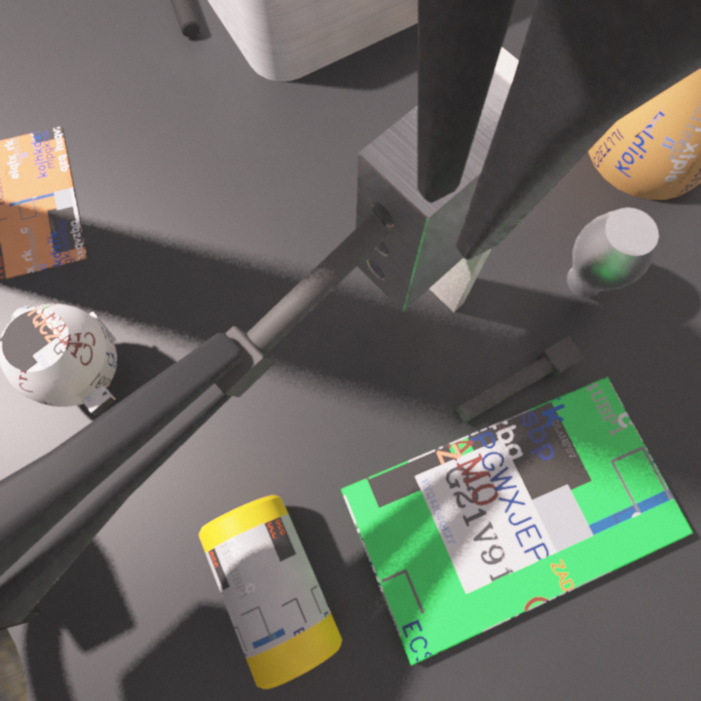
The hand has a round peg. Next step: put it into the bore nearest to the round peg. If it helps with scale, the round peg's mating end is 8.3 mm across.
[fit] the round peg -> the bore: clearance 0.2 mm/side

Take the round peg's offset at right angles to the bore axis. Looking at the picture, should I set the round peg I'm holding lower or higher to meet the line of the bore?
higher
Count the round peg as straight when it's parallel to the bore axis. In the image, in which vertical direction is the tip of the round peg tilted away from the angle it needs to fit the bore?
Up
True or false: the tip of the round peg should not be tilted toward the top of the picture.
True
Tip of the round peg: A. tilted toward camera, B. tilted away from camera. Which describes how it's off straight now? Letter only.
A
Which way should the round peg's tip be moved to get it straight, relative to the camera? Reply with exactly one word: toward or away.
away
